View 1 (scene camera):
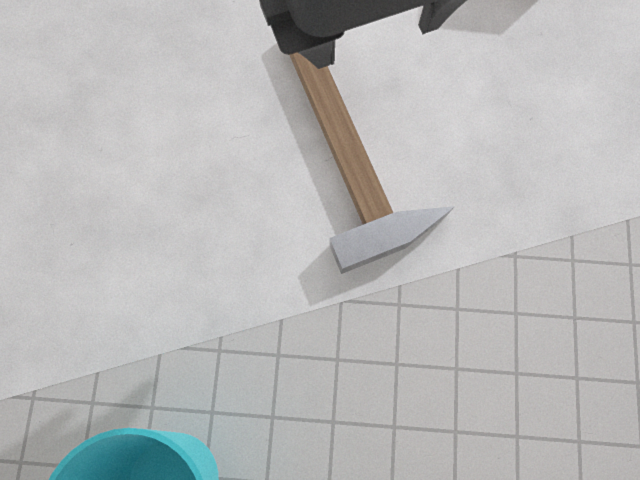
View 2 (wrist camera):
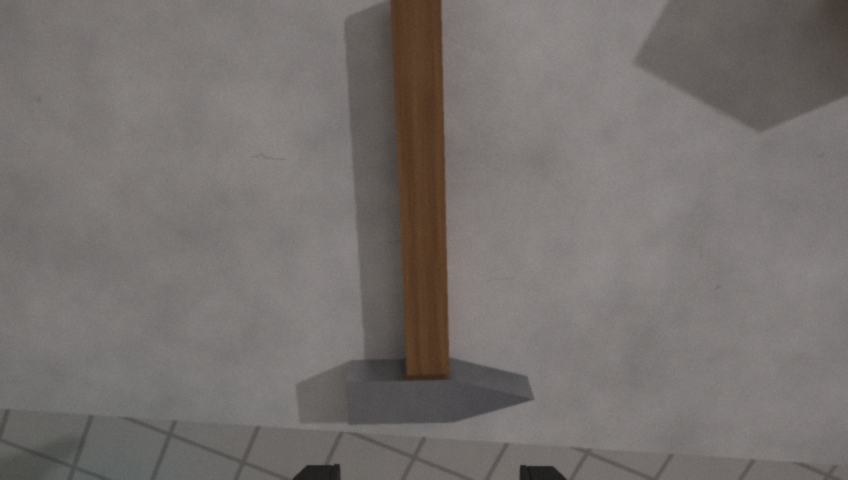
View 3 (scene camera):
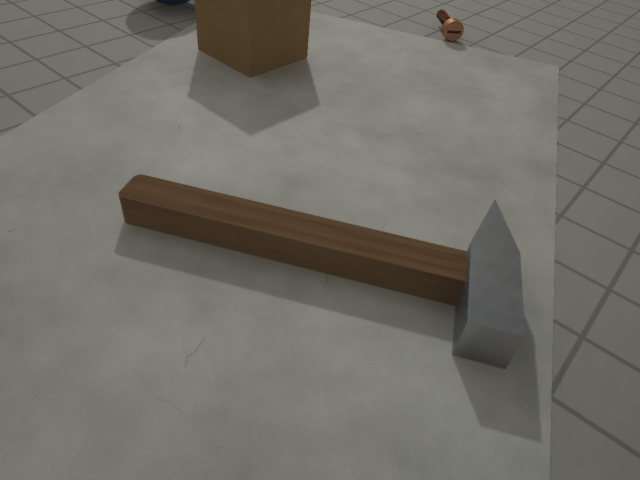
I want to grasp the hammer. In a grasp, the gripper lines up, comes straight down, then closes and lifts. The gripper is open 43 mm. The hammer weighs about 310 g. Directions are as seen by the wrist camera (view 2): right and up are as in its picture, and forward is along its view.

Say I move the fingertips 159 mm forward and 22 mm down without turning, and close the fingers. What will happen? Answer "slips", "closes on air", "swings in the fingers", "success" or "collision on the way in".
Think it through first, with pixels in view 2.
Open fingertips: (383, 398) and (470, 398)
Their height above the table: 8 mm
Way in: a finger hits the hammer at (475, 415).
Answer: collision on the way in
